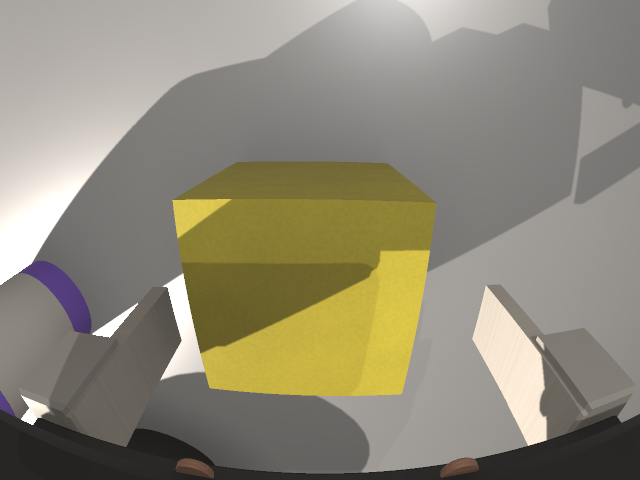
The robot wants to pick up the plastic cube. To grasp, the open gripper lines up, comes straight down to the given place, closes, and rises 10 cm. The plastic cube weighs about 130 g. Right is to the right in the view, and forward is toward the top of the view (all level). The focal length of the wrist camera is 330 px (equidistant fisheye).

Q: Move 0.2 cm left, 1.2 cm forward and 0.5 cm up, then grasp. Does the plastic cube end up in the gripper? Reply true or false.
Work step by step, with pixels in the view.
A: Open fingertips: (152, 286) and (488, 284)
Their height above the table: 4.4 cm
Way in: clear.
The fingers overlap it by 0.8 cm from their tips.
Width at the pads: 5.1 cm
Once gripped, the pads press on it head-on.
Weight: about 130 g
Center of mass: (308, 264), 0.2 cm horizontally from the middle of where it's gripped
The pads can hold that.
Answer: true

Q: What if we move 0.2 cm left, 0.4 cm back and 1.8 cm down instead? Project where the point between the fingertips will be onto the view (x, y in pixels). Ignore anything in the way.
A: (321, 295)

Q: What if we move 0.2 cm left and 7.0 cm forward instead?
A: (317, 34)

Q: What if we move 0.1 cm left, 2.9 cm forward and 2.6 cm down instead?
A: (324, 188)

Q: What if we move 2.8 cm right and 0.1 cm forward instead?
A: (428, 314)

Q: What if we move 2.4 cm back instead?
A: (326, 380)

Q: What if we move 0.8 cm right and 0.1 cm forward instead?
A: (355, 313)
